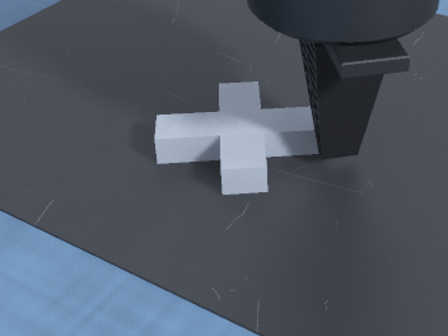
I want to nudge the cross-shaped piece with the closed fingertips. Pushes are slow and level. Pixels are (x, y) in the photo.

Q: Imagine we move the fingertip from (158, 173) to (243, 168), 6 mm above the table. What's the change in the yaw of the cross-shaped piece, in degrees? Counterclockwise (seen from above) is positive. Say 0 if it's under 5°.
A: 24
